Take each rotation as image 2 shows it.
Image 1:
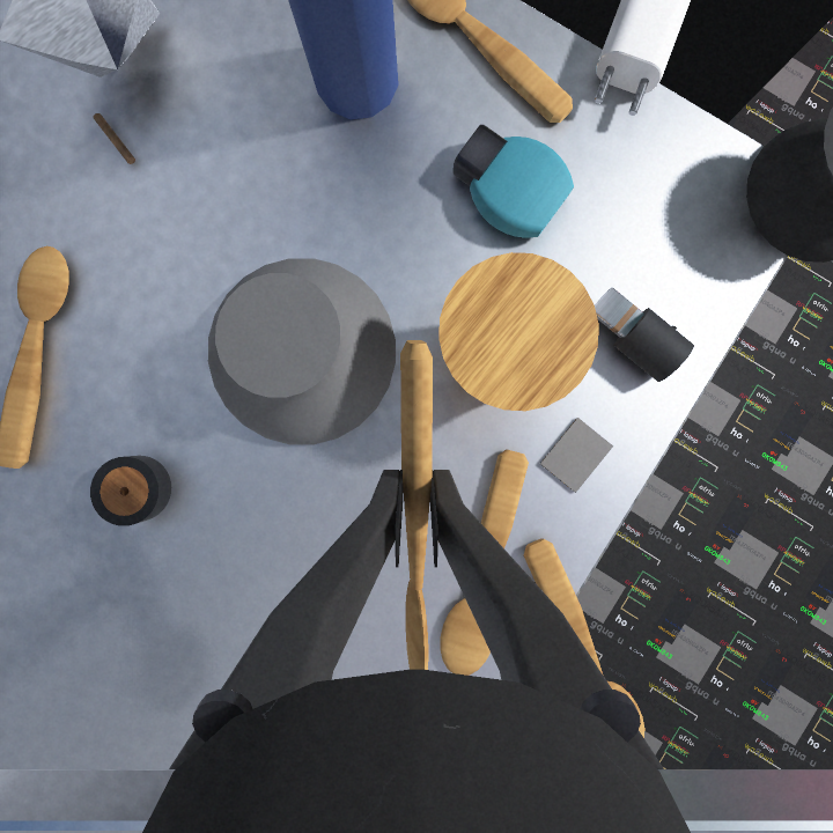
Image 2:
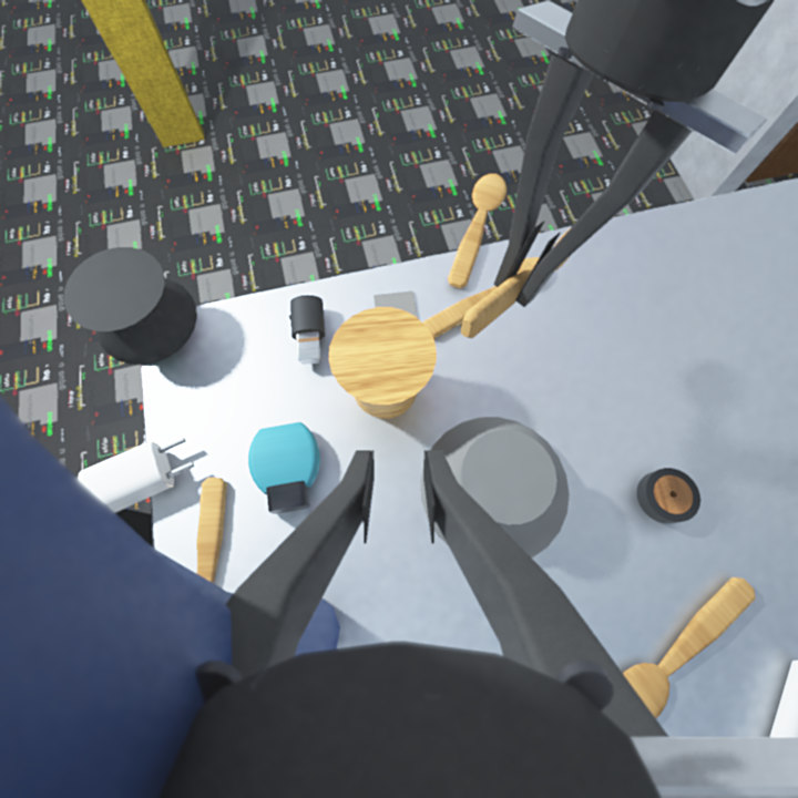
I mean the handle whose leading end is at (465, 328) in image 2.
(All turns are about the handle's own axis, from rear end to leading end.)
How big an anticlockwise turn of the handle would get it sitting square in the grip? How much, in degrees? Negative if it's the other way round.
-11
